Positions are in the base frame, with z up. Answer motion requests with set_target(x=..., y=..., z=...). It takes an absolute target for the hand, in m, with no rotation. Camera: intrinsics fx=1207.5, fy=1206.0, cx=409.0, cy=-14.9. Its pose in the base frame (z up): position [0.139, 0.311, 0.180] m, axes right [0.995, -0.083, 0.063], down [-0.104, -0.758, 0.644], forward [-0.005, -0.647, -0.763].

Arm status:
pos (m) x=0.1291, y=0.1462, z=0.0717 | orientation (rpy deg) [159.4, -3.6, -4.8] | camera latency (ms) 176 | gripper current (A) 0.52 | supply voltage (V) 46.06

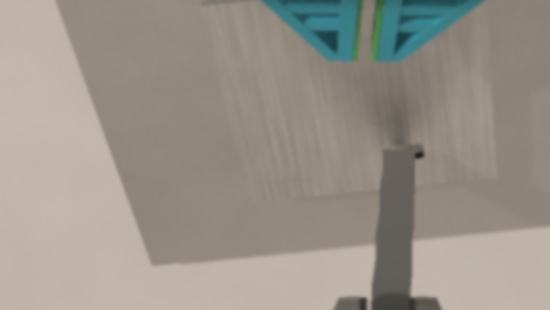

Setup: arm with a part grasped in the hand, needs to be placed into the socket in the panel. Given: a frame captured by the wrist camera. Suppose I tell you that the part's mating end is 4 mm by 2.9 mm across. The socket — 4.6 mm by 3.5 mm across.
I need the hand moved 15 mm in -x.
set_target(x=0.1141, y=0.1462, z=0.0717)
